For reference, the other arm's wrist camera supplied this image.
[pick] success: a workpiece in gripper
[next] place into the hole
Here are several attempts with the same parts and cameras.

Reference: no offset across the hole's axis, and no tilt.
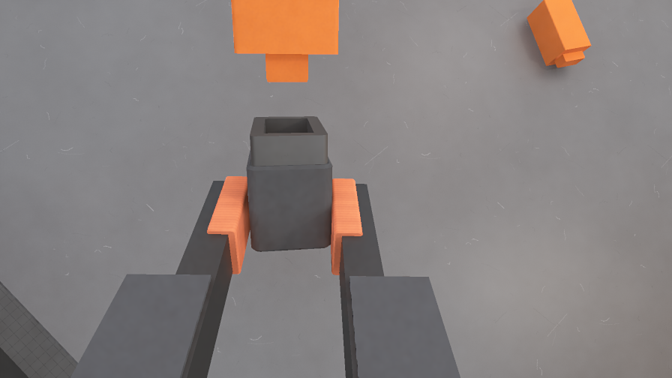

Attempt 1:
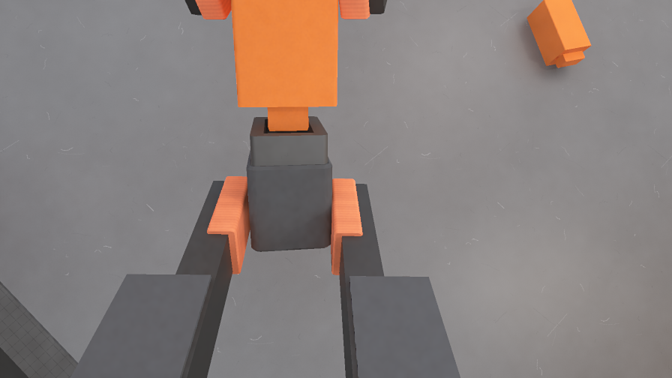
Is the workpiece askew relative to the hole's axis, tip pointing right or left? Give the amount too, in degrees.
0°
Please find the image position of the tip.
(287, 124)
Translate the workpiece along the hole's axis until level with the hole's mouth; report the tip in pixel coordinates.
(287, 124)

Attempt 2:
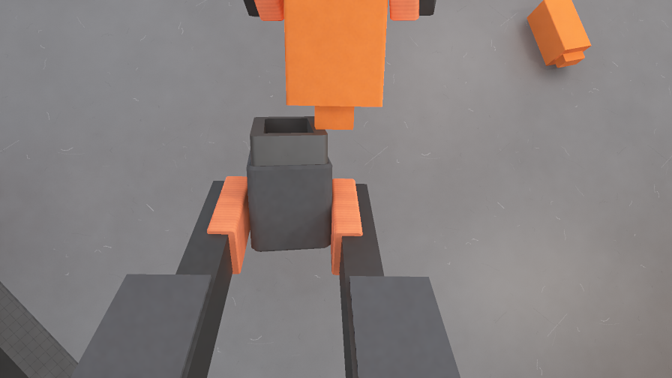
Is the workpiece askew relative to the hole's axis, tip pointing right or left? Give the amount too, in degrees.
0°
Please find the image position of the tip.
(335, 123)
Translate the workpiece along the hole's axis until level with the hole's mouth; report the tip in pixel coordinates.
(334, 123)

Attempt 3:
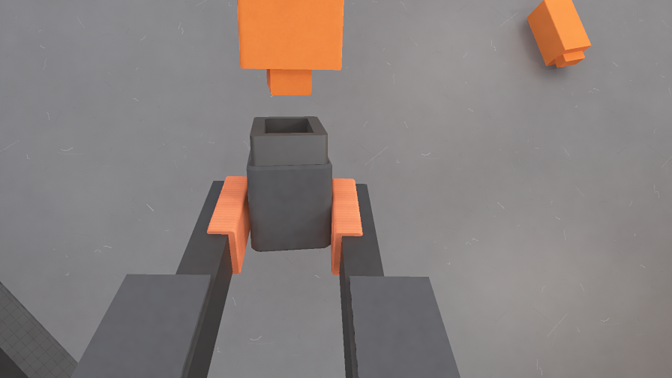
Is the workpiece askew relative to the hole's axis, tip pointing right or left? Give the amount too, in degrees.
left, 1°
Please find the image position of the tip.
(287, 90)
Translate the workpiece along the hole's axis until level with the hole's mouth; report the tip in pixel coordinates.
(288, 124)
